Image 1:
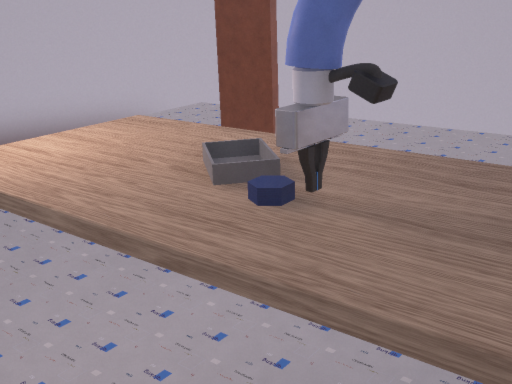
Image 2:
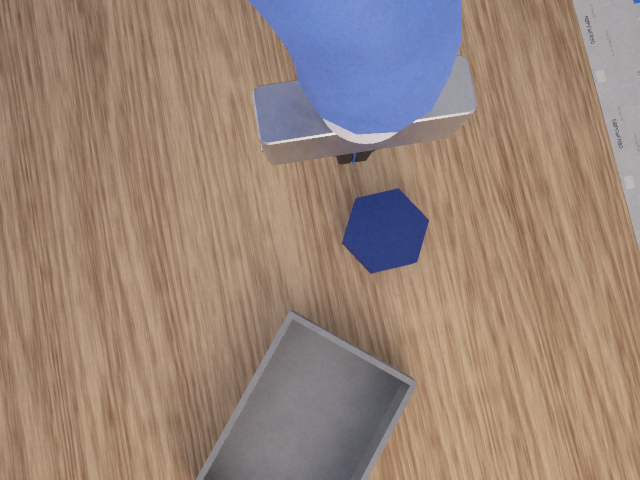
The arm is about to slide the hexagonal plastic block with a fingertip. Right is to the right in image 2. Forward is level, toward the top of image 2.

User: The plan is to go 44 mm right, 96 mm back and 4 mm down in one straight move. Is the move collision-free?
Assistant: No
